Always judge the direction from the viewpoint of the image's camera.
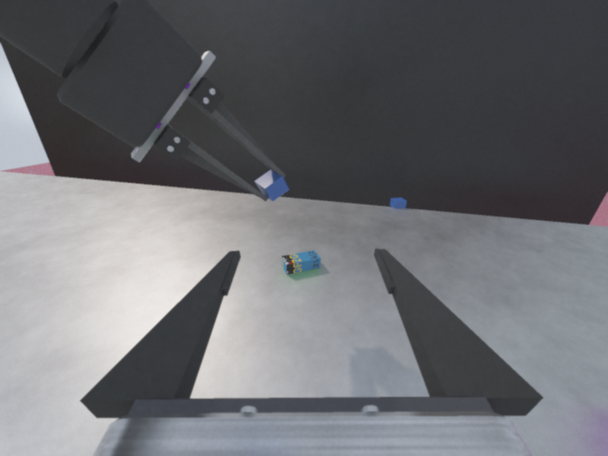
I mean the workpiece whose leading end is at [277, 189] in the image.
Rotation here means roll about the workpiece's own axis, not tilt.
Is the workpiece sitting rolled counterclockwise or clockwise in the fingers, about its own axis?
clockwise
